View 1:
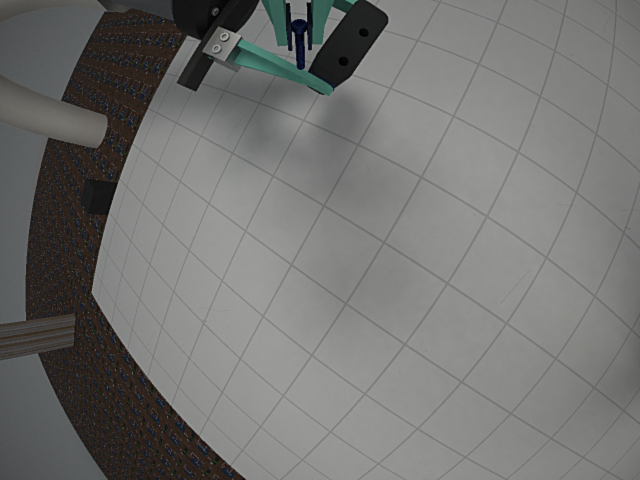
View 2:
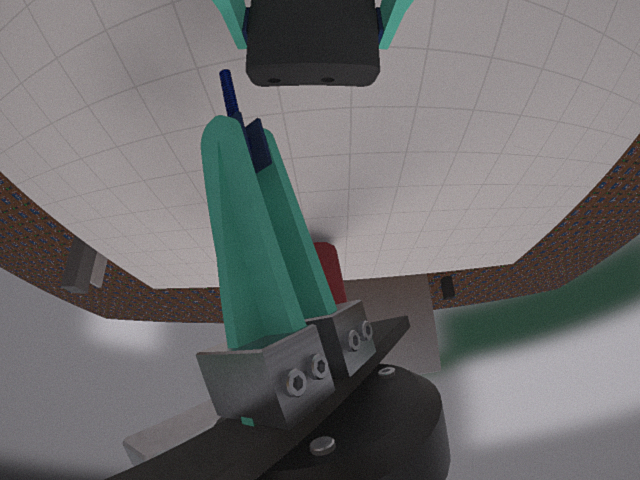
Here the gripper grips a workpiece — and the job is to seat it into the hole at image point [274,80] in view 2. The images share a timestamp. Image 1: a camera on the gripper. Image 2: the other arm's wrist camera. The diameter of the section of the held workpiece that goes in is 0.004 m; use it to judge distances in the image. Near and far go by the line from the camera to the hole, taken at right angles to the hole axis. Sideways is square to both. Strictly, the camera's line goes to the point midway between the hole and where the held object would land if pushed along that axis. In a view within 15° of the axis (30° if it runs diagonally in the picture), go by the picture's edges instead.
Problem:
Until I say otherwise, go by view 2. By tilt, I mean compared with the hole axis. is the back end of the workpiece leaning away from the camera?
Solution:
no
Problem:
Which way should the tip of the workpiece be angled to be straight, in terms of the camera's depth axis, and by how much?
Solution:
Toward the camera, 20°
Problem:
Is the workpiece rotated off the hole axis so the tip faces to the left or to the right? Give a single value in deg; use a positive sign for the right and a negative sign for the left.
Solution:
-12
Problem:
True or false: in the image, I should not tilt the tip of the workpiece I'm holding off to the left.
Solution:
True
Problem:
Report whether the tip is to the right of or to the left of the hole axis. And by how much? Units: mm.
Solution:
Left, 17.2 mm
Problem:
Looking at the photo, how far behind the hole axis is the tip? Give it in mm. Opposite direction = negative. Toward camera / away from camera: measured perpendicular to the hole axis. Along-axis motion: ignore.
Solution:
-11.8
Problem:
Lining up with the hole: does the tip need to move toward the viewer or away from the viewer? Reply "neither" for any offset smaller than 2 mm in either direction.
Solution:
Away
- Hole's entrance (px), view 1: (343, 61)
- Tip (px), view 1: (300, 66)
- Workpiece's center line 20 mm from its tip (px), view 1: (299, 40)
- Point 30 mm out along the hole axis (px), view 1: (359, 45)
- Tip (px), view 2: (224, 72)
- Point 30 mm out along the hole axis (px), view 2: (273, 159)
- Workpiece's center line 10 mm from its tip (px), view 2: (229, 94)
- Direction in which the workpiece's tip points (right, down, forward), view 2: [-0.28, -0.95, 0.11]
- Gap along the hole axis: 1.8 mm
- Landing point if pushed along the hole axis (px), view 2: (225, 67)
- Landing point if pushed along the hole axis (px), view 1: (300, 67)
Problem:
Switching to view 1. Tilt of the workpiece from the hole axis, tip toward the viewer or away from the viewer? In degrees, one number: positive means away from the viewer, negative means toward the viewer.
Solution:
-17
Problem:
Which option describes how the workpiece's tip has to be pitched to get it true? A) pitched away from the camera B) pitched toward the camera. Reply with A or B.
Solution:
A
